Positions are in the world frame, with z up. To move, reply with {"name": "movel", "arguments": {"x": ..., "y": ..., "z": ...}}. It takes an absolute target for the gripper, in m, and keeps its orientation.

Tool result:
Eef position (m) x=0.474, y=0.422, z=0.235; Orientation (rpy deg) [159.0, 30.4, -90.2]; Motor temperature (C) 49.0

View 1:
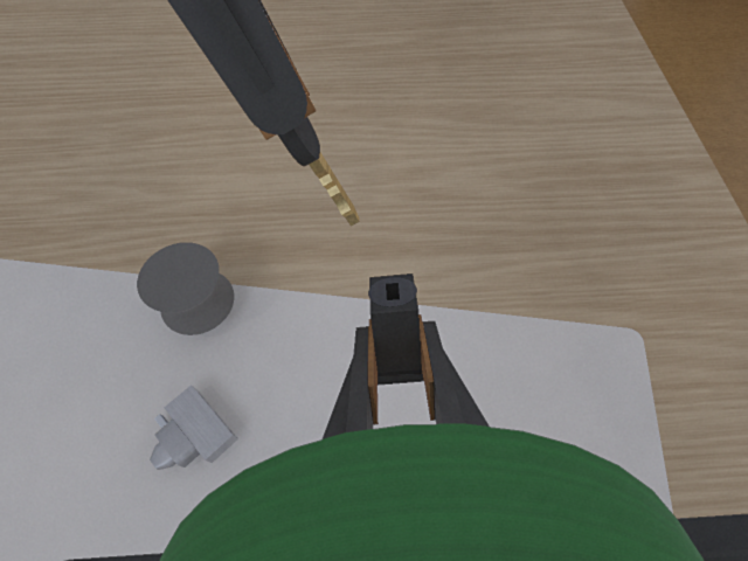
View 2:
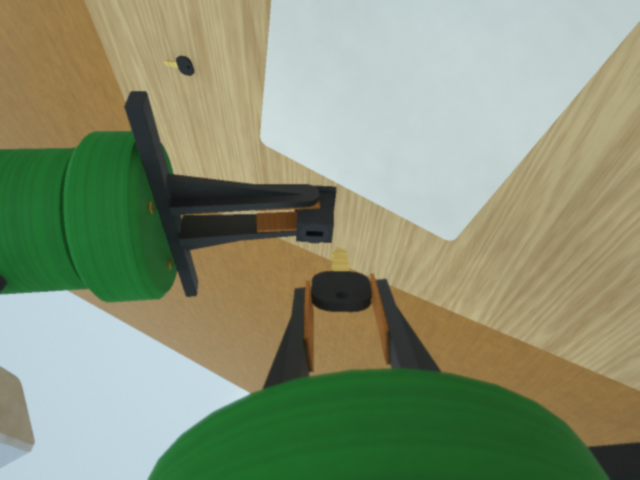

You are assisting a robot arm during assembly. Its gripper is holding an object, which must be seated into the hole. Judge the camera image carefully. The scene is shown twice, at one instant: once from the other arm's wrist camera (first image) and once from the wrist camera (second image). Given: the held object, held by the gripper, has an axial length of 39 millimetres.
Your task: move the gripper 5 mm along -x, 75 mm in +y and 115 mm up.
{"name": "movel", "arguments": {"x": 0.469, "y": 0.497, "z": 0.350}}
